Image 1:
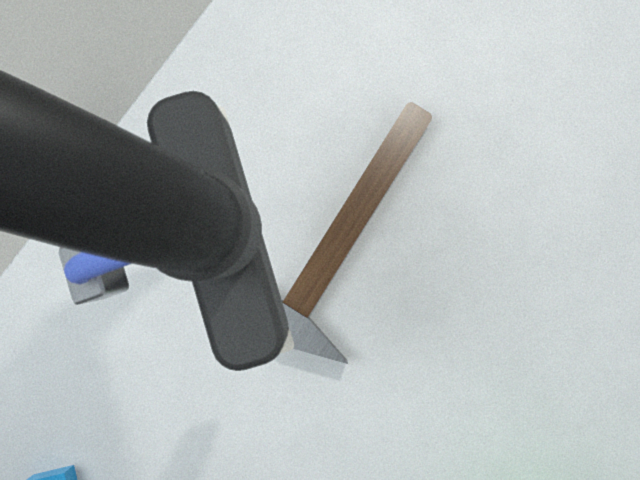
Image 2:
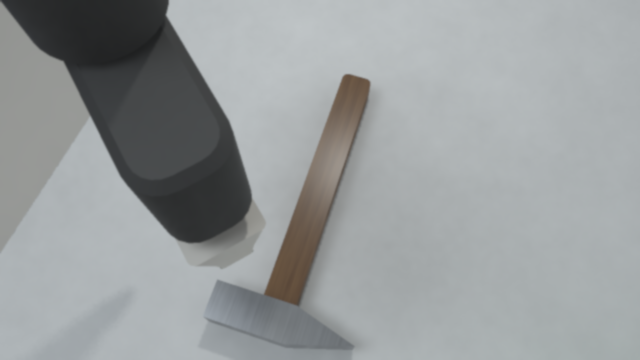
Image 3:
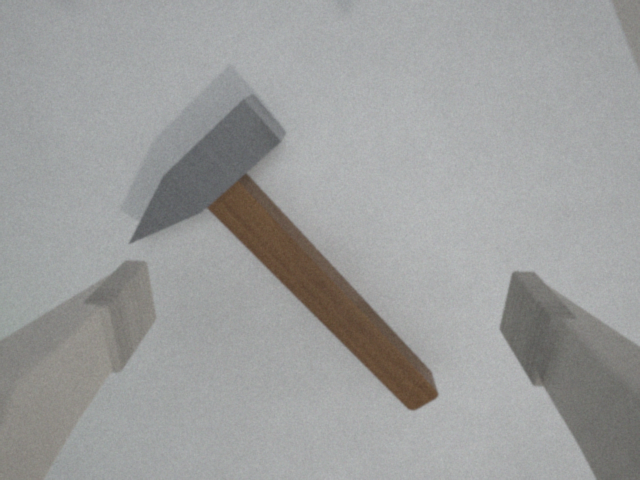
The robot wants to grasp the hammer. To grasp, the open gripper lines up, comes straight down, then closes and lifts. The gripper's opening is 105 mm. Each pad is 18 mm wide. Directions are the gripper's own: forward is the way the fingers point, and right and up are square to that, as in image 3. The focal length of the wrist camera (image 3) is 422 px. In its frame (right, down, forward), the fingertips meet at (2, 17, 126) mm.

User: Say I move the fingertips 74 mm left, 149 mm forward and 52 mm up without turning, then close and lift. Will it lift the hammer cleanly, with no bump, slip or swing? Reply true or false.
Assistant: false

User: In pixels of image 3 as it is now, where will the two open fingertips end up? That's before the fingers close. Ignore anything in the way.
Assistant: (114, 76) and (295, 79)

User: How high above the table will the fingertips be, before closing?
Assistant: 9 mm

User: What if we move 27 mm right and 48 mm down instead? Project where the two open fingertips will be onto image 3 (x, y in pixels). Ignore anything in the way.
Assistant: (248, 413) and (556, 424)

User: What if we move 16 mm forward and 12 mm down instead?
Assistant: (175, 297) and (481, 306)

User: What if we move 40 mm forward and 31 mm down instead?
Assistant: (200, 306) and (453, 314)

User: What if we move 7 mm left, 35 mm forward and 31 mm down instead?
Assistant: (180, 313) and (440, 321)

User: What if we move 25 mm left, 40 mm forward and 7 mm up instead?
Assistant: (126, 219) and (402, 226)

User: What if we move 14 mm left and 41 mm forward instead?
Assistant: (159, 235) and (428, 242)
